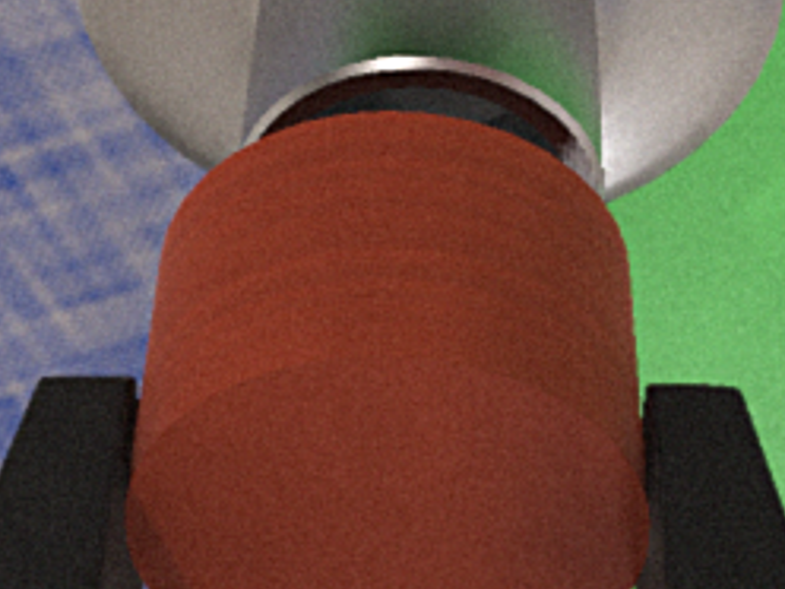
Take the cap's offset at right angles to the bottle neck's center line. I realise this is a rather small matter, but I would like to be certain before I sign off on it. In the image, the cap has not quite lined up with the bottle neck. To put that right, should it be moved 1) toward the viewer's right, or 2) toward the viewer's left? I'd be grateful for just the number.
1

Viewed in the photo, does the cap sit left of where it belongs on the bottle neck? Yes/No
Yes
